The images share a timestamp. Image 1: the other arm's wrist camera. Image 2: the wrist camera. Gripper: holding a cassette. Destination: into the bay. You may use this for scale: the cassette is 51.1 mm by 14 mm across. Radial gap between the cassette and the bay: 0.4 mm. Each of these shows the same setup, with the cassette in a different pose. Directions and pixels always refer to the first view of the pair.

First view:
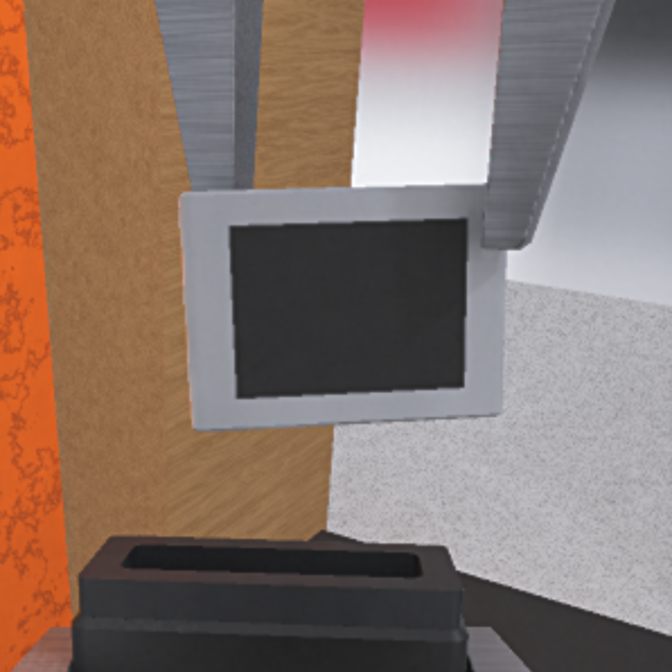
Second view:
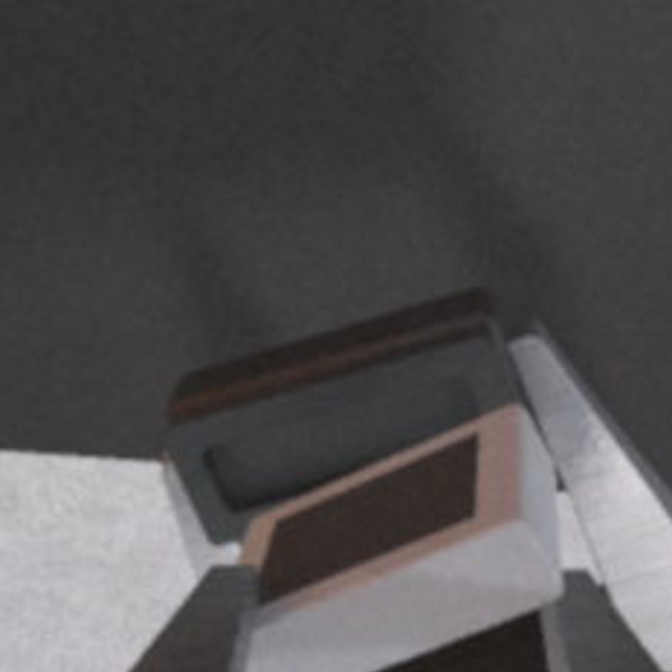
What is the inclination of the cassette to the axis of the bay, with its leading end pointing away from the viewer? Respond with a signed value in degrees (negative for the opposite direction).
0
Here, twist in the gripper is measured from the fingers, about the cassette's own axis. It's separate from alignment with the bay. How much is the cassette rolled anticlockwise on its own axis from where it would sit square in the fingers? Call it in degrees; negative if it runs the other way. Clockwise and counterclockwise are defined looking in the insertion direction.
+29
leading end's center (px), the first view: [344, 418]
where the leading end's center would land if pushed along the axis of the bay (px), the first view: [339, 562]

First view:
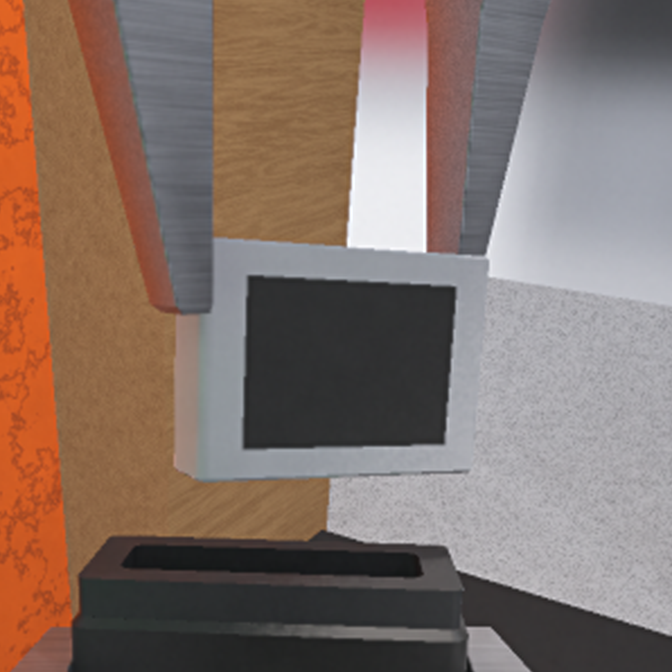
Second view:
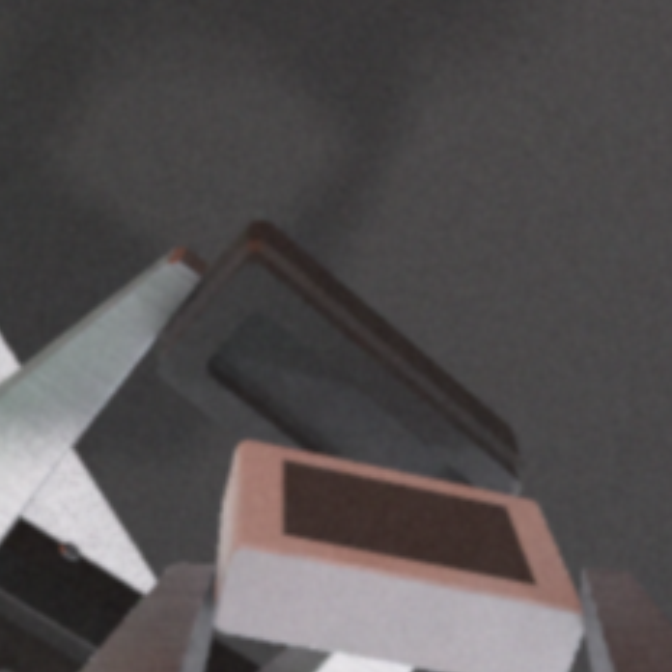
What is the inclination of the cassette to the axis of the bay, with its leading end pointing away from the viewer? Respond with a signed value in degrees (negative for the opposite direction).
-3
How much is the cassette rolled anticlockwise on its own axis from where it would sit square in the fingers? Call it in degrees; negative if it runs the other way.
-15
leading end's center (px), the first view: [327, 471]
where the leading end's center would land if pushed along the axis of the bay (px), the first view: [324, 563]
